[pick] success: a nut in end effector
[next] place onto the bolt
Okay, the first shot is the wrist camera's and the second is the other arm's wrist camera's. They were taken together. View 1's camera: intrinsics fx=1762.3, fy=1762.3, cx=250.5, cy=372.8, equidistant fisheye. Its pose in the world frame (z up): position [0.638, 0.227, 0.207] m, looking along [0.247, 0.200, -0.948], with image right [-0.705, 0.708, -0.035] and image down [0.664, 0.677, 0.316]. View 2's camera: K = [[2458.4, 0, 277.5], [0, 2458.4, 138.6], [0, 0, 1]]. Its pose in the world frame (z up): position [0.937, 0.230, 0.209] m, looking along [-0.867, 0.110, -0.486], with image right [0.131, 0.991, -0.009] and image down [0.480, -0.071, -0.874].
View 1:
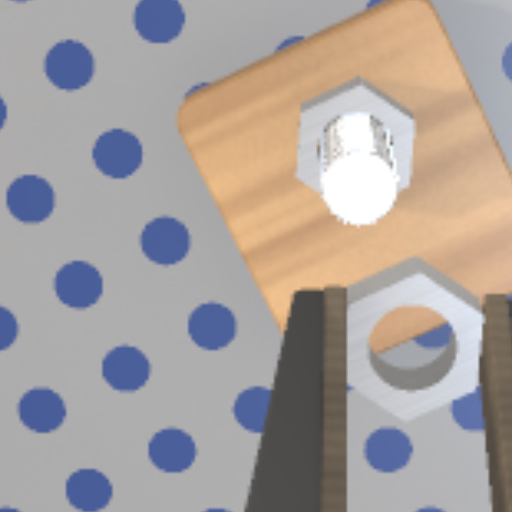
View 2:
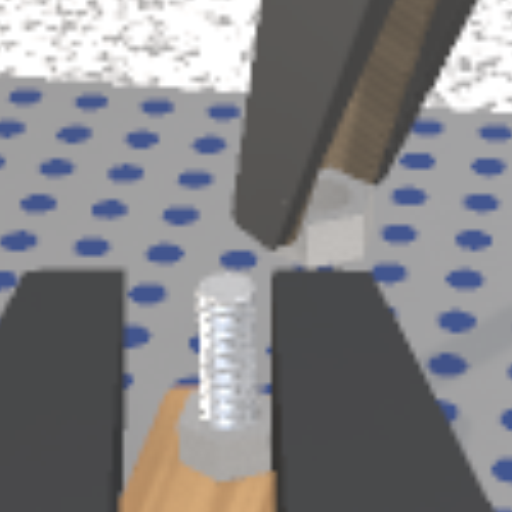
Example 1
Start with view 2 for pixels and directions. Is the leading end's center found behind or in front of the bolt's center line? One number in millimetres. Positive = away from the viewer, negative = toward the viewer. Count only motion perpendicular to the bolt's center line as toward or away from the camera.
-4

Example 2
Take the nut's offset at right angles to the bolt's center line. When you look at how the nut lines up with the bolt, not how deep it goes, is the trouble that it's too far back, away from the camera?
No

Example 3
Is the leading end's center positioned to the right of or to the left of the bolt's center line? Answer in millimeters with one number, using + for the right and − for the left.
12

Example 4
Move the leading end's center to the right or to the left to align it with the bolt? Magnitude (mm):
12 mm left
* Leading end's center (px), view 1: [408, 327]
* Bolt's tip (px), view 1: [360, 188]
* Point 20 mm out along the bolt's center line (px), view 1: [365, 235]
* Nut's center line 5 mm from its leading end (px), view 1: [411, 342]
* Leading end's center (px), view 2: [319, 240]
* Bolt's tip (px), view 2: [226, 287]
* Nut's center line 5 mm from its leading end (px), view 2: [319, 207]
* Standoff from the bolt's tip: 9 mm
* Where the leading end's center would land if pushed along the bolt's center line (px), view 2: [319, 300]
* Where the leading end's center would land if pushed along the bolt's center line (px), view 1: [404, 301]
